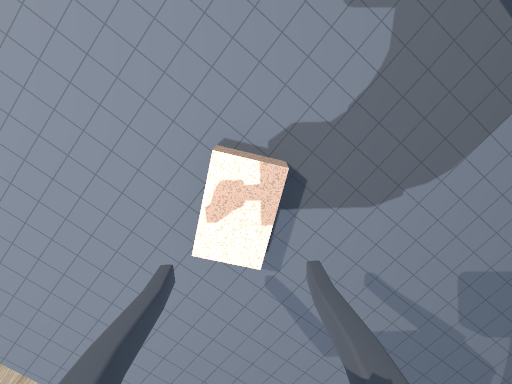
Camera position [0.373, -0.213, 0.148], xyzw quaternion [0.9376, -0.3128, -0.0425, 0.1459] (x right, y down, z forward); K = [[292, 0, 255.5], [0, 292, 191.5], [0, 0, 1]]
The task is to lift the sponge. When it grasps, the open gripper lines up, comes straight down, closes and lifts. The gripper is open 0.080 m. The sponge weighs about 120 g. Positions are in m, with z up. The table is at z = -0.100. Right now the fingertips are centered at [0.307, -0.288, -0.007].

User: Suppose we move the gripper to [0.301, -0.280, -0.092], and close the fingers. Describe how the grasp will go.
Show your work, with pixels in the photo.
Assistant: Open fingertips: [187, 217] and [278, 214]
Their height above the table: 0.008 m
Way in: clear.
The fingers overlap it by 0.018 m from their tips.
Width at the pads: 0.065 m
Once gripped, the pads press on it about 15° from head-on.
Weight: about 120 g
Center of mass: [238, 208], 0.009 m horizontally from the middle of where it's gripped
The pads can hold that.
Answer: It's held firmly, and lifts cleanly.

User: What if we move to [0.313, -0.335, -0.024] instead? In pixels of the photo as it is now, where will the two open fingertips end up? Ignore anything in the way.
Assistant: [232, 302] and [347, 299]

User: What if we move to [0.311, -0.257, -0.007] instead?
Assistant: [143, 234] and [282, 230]

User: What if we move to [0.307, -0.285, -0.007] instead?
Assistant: [171, 271] and [304, 267]

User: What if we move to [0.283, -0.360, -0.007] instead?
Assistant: [218, 366] and [335, 363]
